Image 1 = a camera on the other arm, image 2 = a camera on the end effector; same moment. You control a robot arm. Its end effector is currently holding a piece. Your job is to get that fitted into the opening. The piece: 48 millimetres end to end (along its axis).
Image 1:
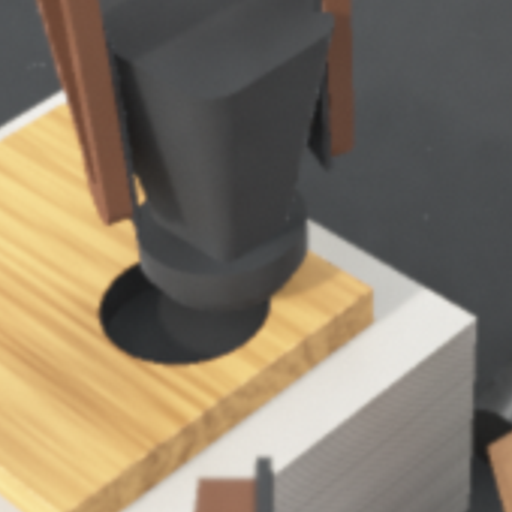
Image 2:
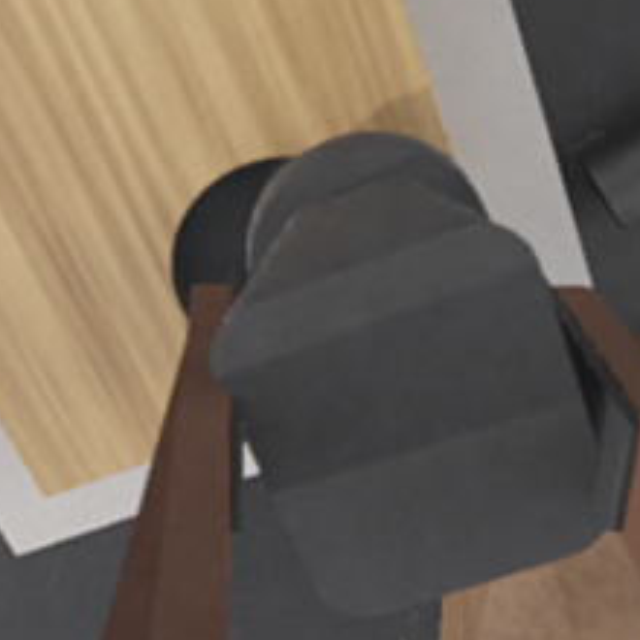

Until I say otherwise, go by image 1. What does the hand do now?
Shift the piece 7.8 mm to the left and 7.6 mm toward the viewer. Then push it straight in.
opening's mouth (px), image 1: (184, 305)
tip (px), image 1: (225, 264)
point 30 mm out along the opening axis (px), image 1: (165, 160)
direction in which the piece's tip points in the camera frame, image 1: [0.06, 0.63, 0.77]
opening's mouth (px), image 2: (285, 266)
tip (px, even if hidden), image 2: (363, 233)
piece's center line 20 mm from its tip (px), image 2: (381, 302)
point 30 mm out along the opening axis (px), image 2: (297, 381)
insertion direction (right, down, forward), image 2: [0.00, -0.47, 0.88]
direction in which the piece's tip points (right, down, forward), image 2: [0.00, -0.47, 0.88]
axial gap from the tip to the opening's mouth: 1.3 mm
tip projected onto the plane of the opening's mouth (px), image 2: (362, 229)
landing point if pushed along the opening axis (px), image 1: (226, 270)
